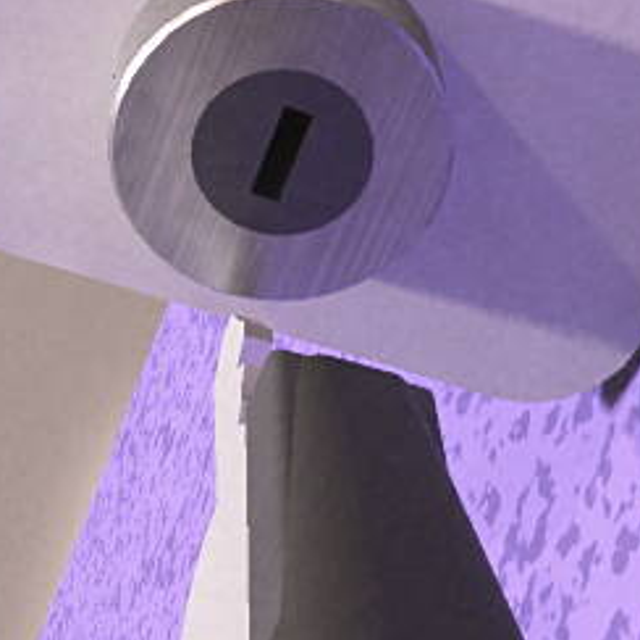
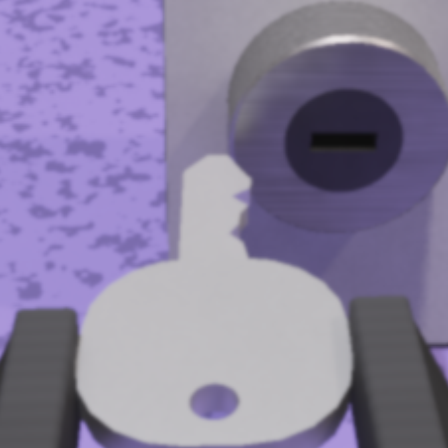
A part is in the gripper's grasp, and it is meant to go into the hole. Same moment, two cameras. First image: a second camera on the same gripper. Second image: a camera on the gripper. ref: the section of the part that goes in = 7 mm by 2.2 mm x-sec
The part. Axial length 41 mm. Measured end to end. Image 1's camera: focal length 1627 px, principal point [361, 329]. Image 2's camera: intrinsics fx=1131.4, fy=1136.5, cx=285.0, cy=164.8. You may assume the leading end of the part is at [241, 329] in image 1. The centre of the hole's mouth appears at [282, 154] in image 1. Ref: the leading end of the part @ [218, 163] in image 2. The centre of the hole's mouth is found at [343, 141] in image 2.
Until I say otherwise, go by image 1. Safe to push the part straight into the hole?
Not yet. Move the part 4 mm right and 13 mm toward the camera. Then push it straight in.
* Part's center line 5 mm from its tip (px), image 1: [243, 367]
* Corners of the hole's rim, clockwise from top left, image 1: [284, 105], [316, 115], [280, 202], [249, 192]
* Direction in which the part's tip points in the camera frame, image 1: [-0.09, -0.55, 0.83]
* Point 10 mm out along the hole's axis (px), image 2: [354, 192]
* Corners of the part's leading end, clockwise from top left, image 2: [207, 155], [227, 155], [227, 172], [208, 172]
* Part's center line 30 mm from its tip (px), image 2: [215, 359]
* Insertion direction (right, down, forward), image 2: [-0.07, -0.53, 0.85]
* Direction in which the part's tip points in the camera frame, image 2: [-0.04, -0.55, 0.83]
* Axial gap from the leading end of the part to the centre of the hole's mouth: 2 mm
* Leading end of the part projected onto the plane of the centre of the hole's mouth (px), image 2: [217, 155]
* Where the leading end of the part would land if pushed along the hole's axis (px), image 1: [241, 316]
